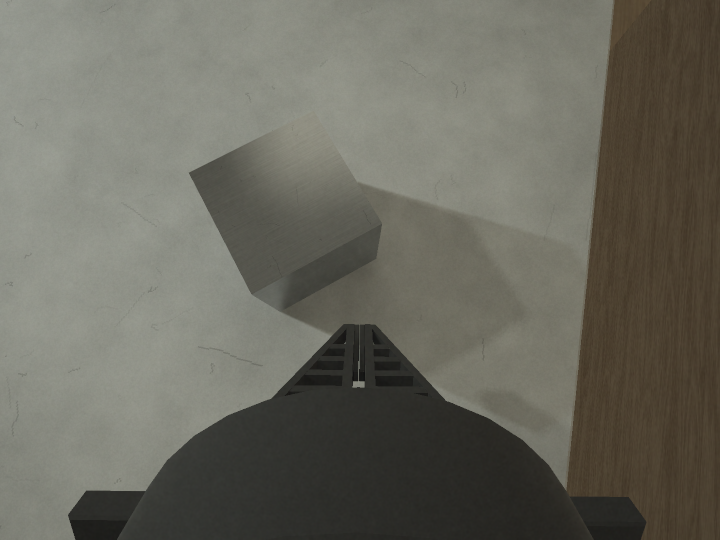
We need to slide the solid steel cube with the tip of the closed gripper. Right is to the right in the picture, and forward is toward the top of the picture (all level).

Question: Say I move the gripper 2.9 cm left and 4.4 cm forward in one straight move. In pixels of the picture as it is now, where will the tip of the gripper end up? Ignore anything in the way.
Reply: [288, 221]

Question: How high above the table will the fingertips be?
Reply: 4.8 cm

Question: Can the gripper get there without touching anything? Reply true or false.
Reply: false
